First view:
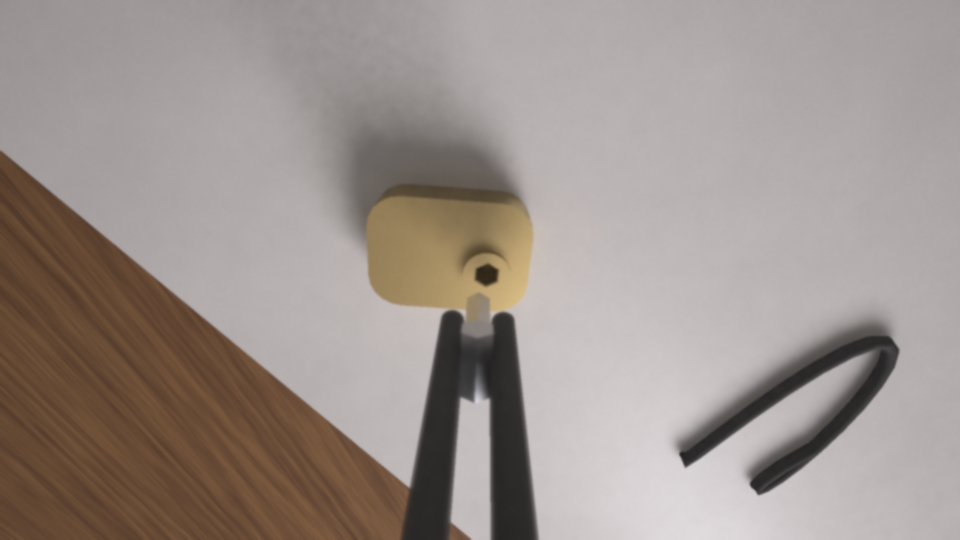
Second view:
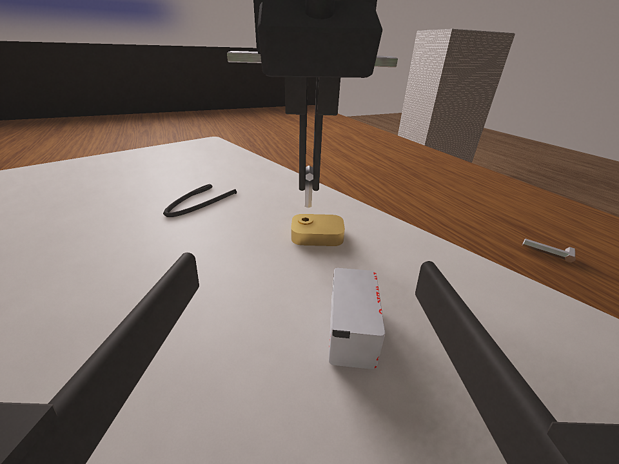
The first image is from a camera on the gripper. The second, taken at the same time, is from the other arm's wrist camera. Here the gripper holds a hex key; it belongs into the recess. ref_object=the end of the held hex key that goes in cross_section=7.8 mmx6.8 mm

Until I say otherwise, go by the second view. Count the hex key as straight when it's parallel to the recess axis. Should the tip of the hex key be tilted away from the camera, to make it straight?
No
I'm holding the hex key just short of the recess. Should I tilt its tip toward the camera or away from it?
Toward the camera.
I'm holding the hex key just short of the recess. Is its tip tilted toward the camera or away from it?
Away from the camera.
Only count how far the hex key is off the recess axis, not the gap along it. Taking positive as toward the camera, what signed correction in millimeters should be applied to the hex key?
+2.5 mm
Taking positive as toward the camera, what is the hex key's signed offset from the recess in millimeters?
-2.5 mm
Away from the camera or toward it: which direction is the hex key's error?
Away from the camera.
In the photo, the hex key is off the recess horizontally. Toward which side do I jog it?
The left side
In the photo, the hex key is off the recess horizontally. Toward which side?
The right side
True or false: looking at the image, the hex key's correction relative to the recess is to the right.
False
